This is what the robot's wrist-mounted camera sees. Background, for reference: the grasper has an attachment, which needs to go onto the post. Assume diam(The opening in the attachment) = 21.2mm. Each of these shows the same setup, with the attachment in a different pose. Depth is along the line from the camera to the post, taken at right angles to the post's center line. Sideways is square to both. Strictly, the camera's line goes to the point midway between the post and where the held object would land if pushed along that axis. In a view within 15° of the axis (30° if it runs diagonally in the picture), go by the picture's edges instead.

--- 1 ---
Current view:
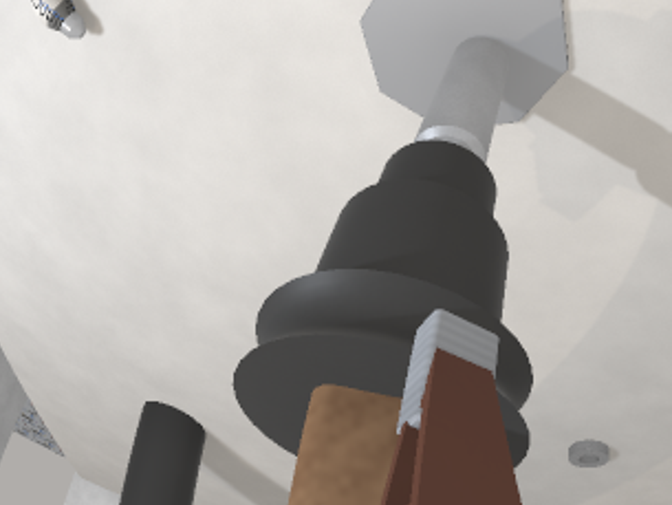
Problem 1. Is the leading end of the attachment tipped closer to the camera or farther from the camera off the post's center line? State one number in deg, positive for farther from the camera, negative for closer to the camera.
0.0

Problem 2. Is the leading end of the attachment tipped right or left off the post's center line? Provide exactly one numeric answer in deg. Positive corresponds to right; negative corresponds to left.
0.0

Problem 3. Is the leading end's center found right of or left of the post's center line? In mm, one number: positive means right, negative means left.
0

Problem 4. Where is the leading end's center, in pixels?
(438, 189)

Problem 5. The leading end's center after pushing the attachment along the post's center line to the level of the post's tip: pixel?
(446, 162)

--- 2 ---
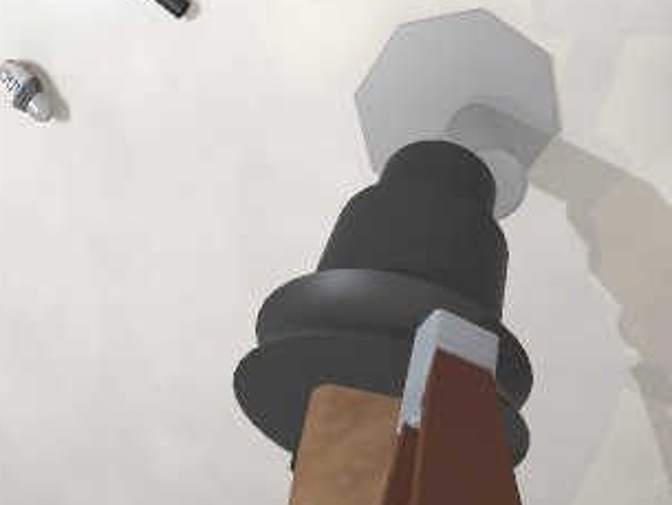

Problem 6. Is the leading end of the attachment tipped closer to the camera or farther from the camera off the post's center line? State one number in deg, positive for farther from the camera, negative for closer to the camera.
-16.4

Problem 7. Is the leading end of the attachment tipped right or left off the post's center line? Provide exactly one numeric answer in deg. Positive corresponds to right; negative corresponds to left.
13.2

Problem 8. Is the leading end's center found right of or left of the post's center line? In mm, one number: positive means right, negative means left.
-13

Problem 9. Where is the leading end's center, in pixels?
(438, 189)

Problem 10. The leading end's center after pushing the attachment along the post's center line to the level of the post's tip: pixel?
(438, 180)

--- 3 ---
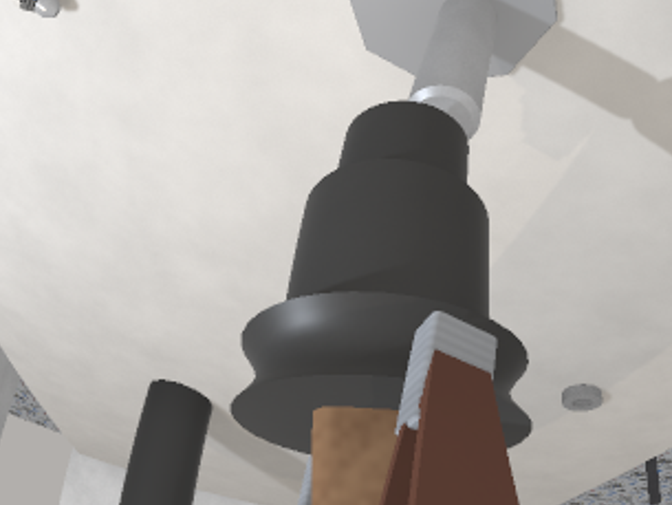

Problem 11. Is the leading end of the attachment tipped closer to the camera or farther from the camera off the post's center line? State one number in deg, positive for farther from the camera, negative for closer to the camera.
-5.2

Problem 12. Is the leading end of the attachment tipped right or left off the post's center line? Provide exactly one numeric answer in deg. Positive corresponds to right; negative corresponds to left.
-4.8

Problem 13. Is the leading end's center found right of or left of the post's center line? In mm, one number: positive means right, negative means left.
-7

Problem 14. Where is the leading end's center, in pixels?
(406, 147)

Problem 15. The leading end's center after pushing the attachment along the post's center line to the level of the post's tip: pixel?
(419, 102)

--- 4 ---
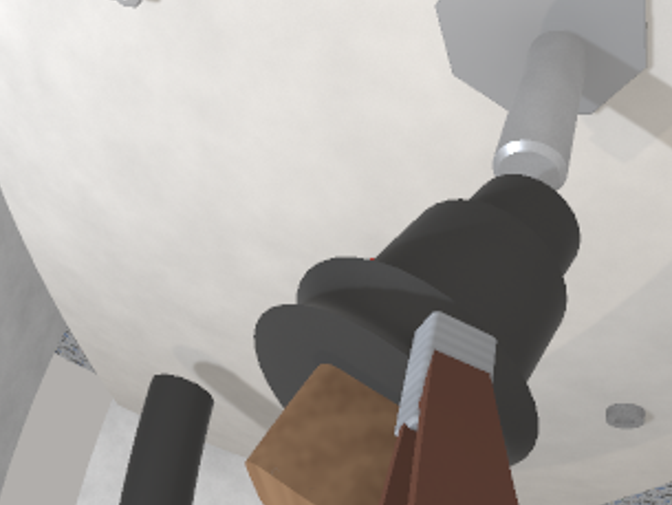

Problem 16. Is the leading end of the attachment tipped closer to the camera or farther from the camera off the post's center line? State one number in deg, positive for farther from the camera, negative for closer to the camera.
11.3

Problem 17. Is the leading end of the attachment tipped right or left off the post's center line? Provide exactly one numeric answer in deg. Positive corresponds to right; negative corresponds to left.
17.7

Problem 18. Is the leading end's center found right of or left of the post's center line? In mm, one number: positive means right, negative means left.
2

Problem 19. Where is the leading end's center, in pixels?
(525, 226)

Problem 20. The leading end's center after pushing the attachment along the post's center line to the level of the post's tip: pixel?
(535, 179)

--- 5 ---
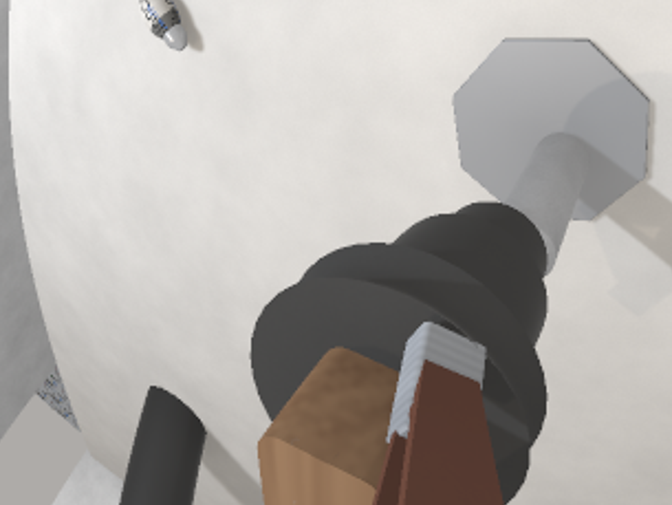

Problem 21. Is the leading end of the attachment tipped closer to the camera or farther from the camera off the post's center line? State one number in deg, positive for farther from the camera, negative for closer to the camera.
9.1

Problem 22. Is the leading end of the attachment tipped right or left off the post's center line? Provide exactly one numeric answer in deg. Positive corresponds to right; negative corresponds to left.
4.6

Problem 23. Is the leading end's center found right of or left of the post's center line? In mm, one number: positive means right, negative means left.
-6

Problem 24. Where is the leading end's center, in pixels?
(492, 254)

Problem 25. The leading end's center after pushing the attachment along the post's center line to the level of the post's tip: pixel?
(499, 240)

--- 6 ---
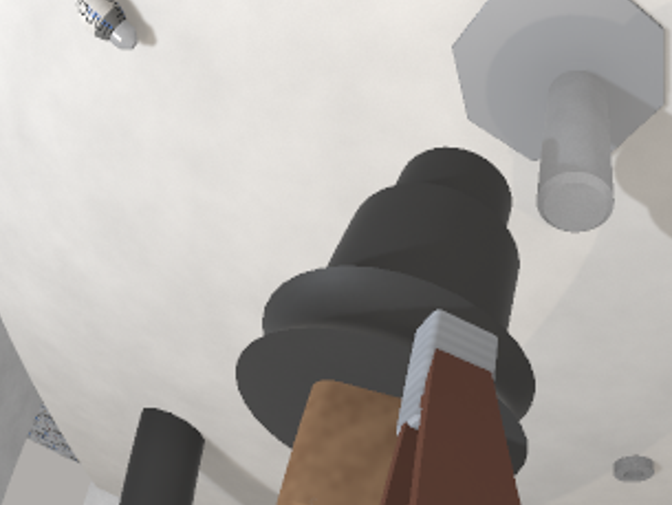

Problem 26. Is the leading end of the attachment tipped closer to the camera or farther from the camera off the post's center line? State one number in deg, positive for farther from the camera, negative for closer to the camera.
1.4

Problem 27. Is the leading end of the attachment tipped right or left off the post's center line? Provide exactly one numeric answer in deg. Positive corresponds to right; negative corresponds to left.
3.5

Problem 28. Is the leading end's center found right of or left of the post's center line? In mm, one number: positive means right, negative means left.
-31

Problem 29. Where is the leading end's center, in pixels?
(454, 196)

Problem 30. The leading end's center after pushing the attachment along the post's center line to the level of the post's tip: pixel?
(457, 184)

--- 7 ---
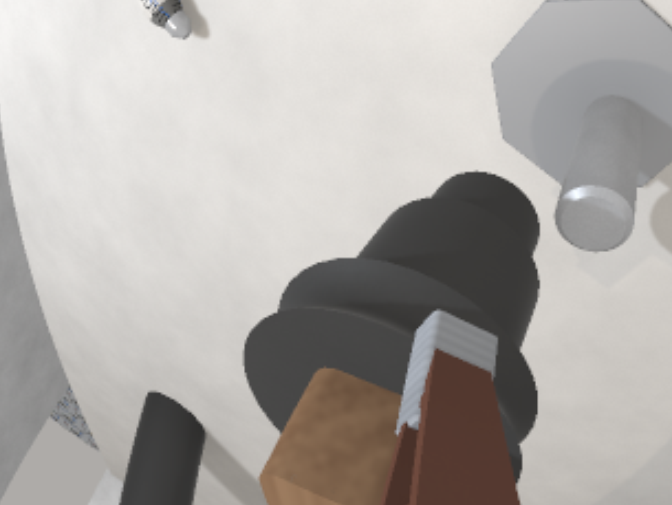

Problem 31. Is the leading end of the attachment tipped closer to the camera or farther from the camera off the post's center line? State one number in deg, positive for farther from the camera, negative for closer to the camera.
2.2

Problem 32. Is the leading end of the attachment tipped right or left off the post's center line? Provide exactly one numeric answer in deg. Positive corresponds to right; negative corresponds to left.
3.4

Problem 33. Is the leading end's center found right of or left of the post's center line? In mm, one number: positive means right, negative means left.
-27

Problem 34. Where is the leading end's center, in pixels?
(484, 222)

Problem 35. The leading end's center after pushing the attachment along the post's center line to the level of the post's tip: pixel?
(487, 214)

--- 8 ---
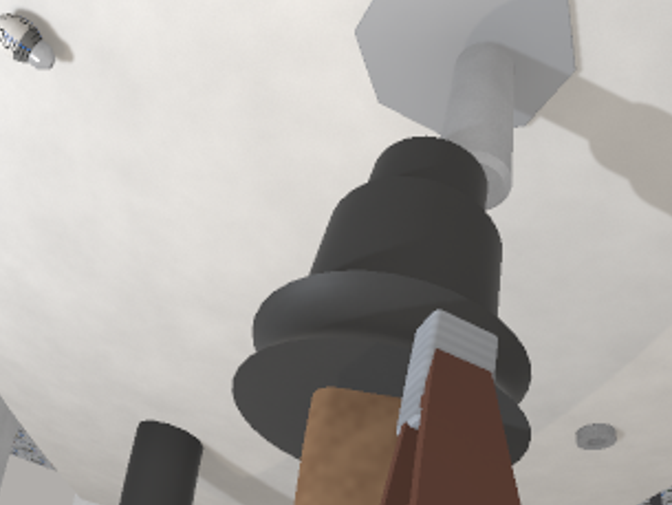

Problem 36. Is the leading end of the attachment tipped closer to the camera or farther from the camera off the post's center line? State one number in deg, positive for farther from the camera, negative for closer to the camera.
1.6

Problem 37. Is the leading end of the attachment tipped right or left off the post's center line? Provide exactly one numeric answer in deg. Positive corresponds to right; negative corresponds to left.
2.9

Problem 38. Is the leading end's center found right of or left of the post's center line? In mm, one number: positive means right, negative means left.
-11

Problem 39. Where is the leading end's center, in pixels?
(429, 185)

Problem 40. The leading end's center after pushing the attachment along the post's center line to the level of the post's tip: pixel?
(430, 178)
